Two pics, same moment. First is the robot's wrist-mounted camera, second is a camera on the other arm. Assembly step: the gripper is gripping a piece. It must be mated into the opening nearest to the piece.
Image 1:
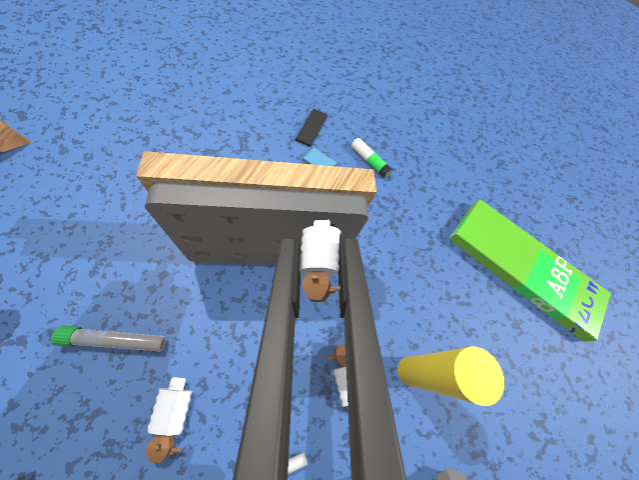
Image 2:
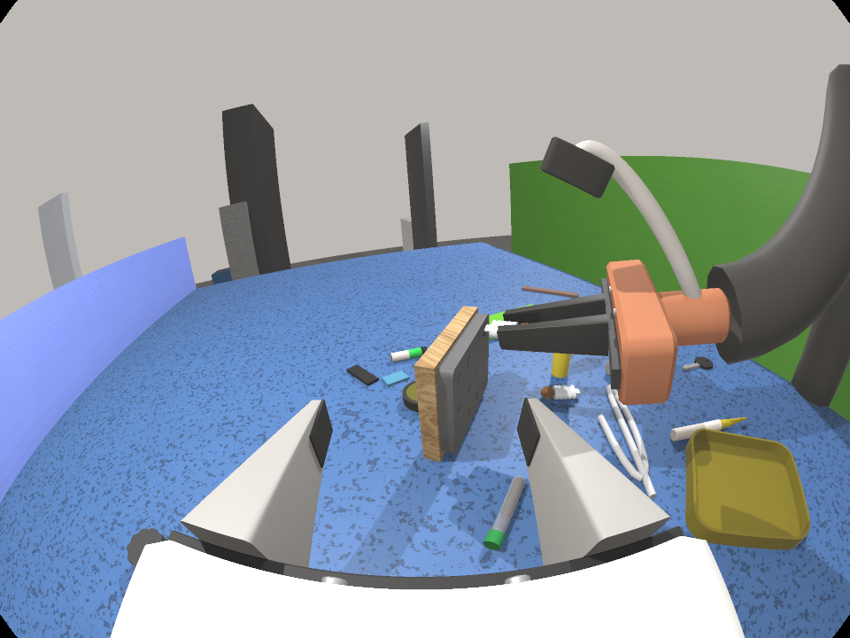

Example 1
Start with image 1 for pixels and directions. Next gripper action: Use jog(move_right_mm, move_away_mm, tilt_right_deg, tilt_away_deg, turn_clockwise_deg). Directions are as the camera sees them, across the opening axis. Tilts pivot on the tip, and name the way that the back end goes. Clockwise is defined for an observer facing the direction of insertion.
jog(2.0, 8.4, 5, 5, 18)
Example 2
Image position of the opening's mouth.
(326, 225)
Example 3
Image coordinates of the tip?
(322, 220)
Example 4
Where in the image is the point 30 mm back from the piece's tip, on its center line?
(317, 279)
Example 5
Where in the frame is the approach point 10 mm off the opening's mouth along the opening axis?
(327, 242)
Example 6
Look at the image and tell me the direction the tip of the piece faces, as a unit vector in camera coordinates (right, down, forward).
[0.07, -0.87, 0.49]
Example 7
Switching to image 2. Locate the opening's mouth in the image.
(484, 334)
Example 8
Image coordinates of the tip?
(485, 328)
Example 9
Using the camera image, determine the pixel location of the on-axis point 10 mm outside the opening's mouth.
(495, 336)
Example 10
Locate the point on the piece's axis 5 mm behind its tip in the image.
(491, 328)
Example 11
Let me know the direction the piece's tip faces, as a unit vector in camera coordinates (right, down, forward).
[-0.86, -0.06, 0.50]
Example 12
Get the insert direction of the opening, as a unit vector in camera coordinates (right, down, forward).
[-0.92, -0.09, 0.39]
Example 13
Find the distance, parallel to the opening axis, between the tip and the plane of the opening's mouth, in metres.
0.0020 m
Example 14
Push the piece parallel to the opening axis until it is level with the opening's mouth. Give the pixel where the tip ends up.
(483, 328)
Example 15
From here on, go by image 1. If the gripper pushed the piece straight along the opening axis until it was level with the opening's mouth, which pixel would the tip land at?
(322, 217)
